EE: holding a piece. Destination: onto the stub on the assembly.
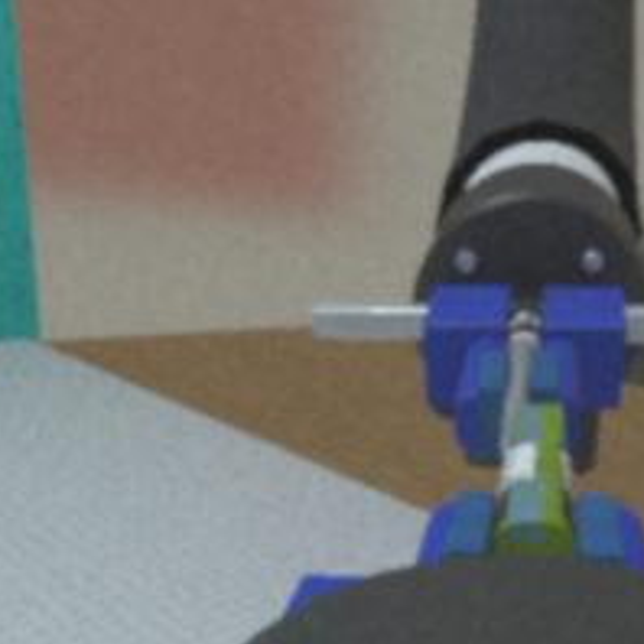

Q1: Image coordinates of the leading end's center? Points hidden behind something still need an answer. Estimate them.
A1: (537, 441)
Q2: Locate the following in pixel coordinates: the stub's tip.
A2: (514, 436)
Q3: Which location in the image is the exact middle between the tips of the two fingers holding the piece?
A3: (534, 543)
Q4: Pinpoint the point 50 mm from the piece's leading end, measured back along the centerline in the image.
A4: (534, 547)
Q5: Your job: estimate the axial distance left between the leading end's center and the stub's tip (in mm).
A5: 1.4 mm
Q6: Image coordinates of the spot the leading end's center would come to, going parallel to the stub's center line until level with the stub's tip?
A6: (538, 438)
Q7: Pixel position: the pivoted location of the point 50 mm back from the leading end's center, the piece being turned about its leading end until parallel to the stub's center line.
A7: (529, 580)
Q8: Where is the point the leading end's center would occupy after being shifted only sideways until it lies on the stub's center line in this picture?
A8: (514, 439)
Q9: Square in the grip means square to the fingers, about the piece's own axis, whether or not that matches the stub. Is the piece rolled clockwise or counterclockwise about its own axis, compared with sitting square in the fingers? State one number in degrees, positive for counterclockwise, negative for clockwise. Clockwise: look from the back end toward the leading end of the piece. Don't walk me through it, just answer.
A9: 0.0
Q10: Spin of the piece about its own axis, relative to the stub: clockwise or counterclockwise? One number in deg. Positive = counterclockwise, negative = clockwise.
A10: 0.0
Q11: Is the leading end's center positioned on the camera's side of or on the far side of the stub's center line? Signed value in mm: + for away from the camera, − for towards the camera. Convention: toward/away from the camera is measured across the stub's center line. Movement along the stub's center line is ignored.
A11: 0.1
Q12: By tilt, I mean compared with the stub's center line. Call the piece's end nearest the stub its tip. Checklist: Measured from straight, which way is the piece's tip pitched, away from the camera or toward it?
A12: The tip is pitched 7.0° away from the camera.
